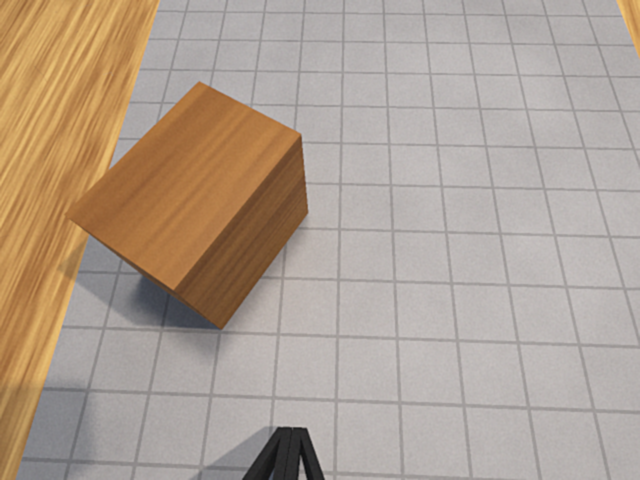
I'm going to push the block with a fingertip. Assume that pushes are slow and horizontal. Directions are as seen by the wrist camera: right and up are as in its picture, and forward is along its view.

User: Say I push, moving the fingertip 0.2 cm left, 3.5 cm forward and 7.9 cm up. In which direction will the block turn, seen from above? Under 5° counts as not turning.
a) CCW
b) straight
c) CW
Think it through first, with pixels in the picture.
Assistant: The push goes from (292, 435) to (292, 182).
In the picture, it goes mostly up.
The center of mass is at (211, 213). Projected to the push's height, it's at (223, 235).
The push's line passes right of the center of mass.
Pushing up, right of the center of mass, turns it counterclockwise.
Answer: a

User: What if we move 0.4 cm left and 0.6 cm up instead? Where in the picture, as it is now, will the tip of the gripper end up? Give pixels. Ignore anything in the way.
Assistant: (278, 415)

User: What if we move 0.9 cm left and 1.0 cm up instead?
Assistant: (262, 399)
